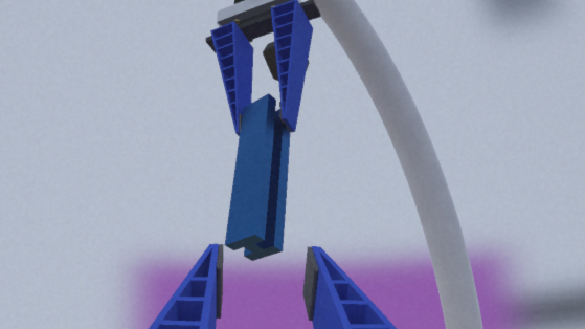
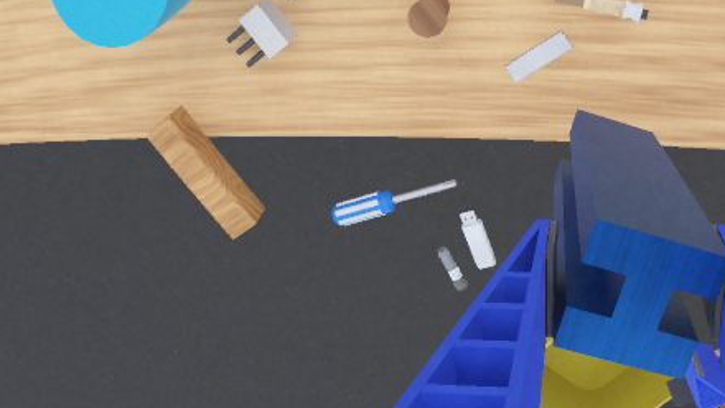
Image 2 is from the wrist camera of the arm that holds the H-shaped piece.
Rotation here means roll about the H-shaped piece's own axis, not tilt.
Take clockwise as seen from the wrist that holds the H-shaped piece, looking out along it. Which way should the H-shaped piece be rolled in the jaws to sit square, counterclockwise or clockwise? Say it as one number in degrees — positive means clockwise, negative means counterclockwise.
-16.4
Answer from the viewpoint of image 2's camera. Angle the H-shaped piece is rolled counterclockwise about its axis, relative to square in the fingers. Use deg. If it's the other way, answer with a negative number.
-16.4
